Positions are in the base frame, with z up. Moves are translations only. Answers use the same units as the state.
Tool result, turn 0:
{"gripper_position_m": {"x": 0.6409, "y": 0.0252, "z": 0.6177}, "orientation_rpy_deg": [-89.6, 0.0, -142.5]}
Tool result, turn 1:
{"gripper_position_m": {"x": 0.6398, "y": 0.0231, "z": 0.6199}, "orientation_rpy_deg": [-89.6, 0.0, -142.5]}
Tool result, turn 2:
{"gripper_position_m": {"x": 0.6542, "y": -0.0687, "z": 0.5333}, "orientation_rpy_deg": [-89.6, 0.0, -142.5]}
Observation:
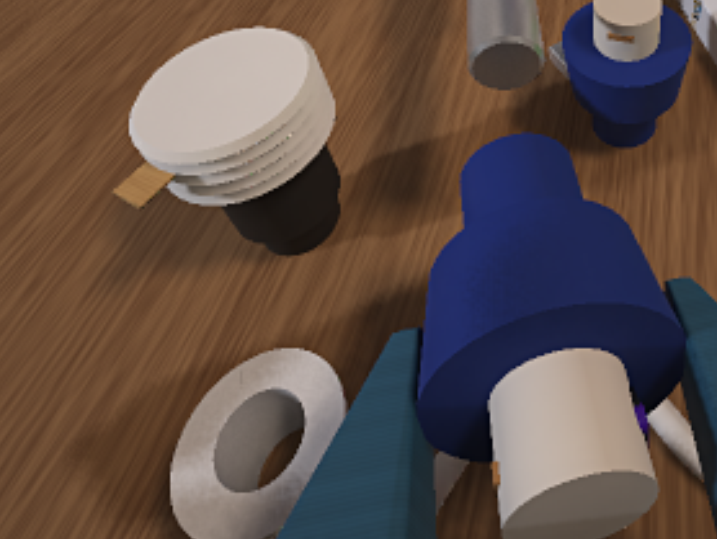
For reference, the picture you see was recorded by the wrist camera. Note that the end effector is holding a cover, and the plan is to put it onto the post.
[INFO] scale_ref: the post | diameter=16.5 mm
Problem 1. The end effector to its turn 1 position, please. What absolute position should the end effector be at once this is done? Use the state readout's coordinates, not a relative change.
{"x": 0.6398, "y": 0.0231, "z": 0.6199}
